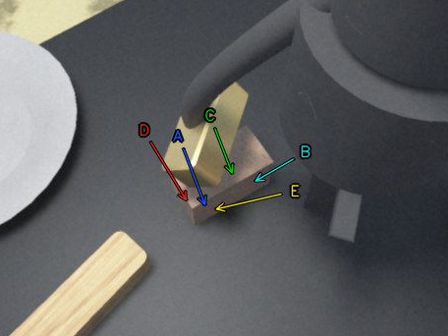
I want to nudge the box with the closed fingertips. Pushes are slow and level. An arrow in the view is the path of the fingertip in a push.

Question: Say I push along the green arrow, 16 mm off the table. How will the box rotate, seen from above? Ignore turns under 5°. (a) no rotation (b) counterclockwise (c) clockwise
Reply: c
